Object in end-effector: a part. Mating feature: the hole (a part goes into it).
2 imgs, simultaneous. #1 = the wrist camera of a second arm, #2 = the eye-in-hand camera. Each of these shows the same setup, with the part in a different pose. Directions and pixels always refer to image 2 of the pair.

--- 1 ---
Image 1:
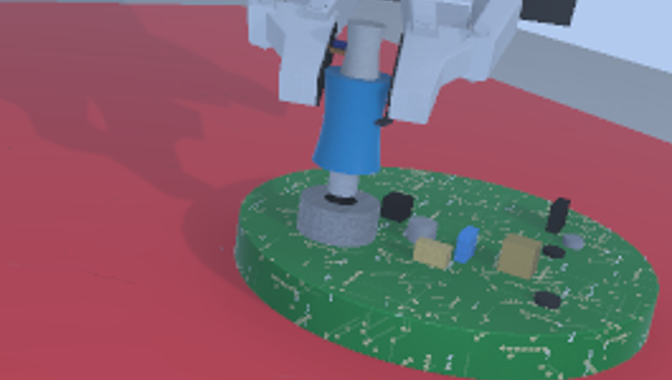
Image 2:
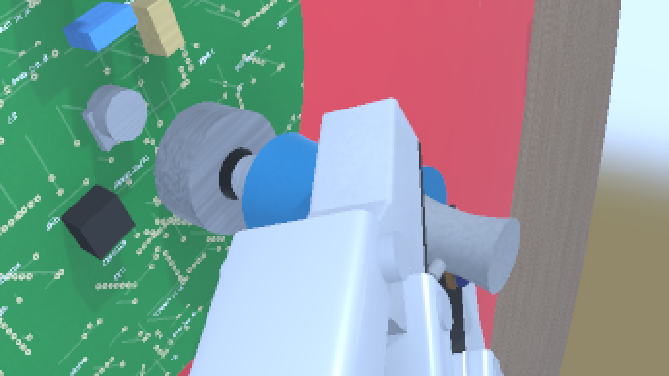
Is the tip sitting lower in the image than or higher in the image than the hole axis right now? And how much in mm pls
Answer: 0.0 mm
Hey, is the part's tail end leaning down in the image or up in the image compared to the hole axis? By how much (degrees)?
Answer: 0 degrees
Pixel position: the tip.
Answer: (246, 176)
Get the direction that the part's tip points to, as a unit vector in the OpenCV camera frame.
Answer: [-0.83, -0.17, 0.53]

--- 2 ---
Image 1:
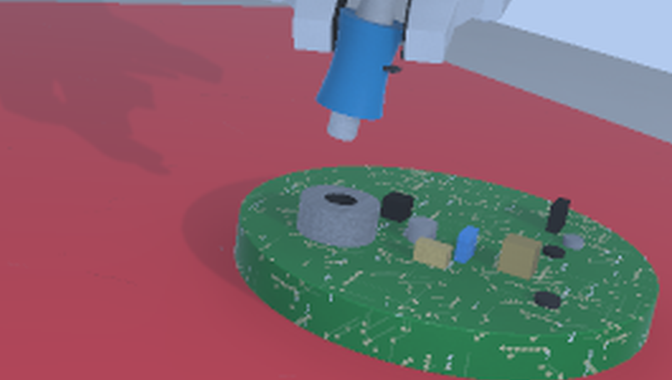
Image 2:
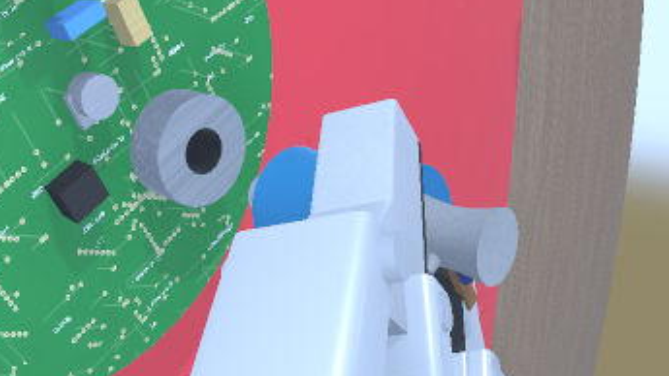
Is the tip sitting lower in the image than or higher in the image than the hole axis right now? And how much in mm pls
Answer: 4.2 mm lower
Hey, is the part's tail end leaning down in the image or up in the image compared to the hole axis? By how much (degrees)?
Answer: 3 degrees up
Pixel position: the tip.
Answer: (264, 193)
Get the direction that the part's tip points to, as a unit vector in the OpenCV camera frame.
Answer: [-0.76, -0.06, 0.65]

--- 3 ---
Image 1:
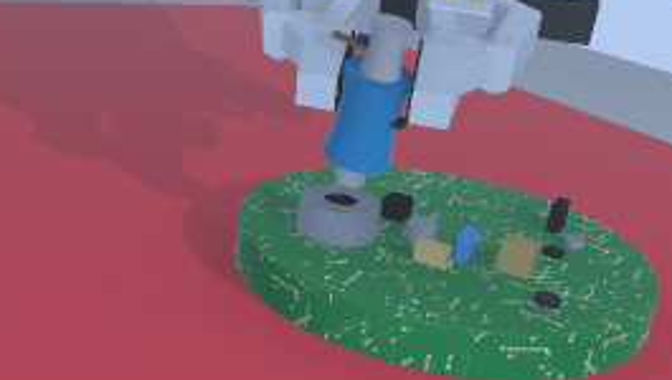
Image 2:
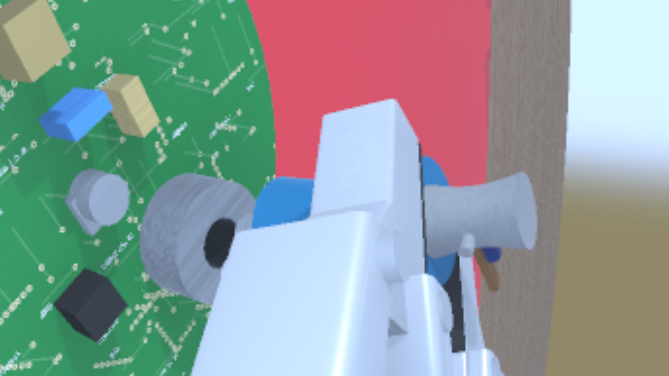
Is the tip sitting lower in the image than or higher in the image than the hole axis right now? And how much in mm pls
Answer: 2.1 mm higher
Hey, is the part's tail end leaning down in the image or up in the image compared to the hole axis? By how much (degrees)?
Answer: 14 degrees up
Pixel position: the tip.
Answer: (248, 237)
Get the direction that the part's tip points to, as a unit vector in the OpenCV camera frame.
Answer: [-0.88, 0.17, 0.44]

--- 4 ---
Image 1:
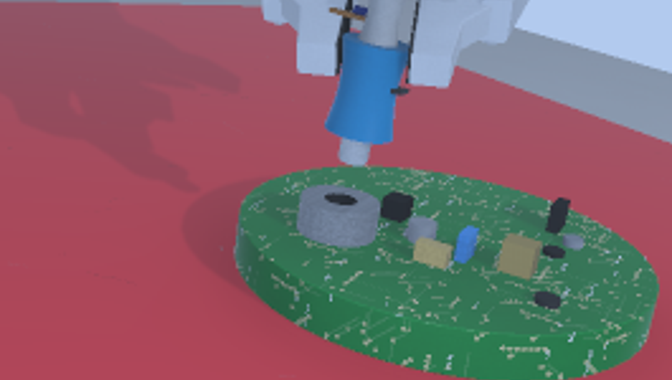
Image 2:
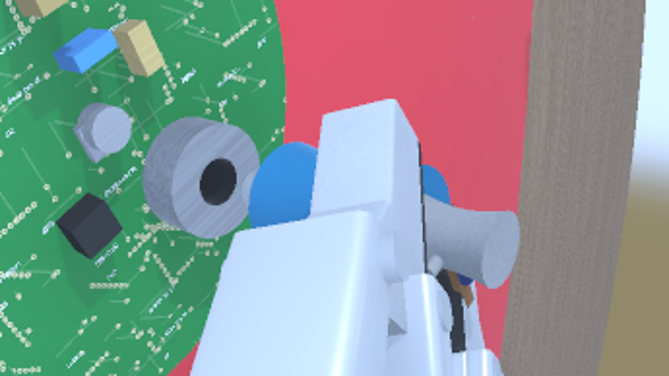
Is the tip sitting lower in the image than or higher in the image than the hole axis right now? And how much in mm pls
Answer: 1.0 mm higher
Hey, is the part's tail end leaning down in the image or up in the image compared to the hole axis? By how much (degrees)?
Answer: 1 degree up
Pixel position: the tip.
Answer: (257, 188)
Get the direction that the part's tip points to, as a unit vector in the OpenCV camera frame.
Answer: [-0.79, -0.09, 0.61]
